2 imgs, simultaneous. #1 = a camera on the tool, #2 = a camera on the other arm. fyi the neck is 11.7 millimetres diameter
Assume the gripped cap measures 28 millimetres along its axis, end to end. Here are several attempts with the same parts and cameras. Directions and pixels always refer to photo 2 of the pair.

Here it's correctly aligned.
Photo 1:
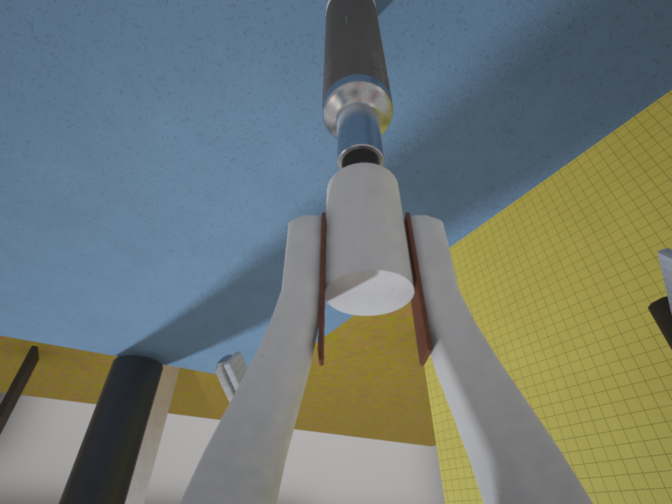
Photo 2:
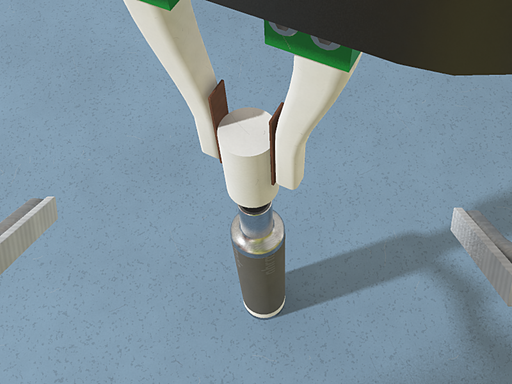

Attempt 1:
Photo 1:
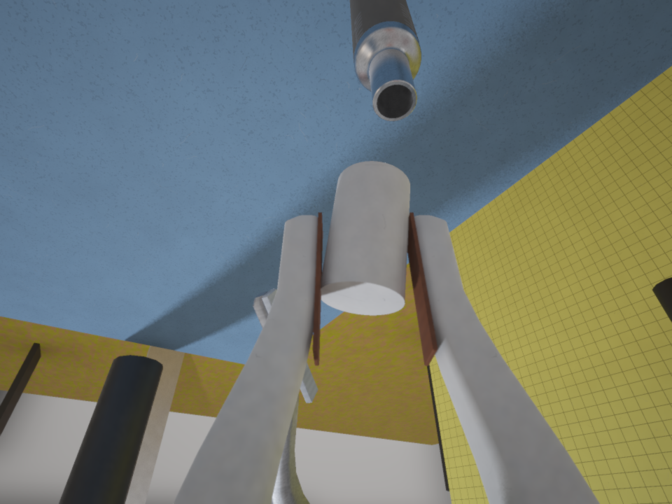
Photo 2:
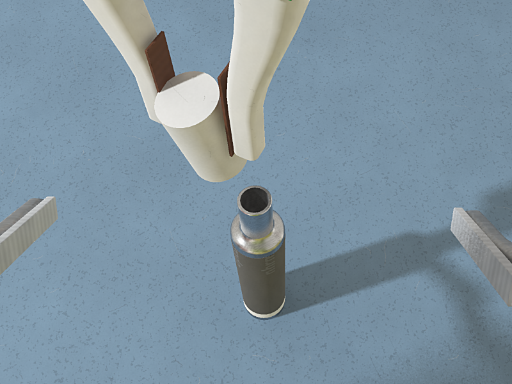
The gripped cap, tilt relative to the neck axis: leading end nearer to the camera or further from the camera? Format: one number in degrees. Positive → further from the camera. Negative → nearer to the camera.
+2
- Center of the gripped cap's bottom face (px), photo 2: (220, 156)
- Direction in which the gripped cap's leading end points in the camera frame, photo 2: [0.23, 0.44, 0.87]
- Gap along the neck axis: 27.0 mm
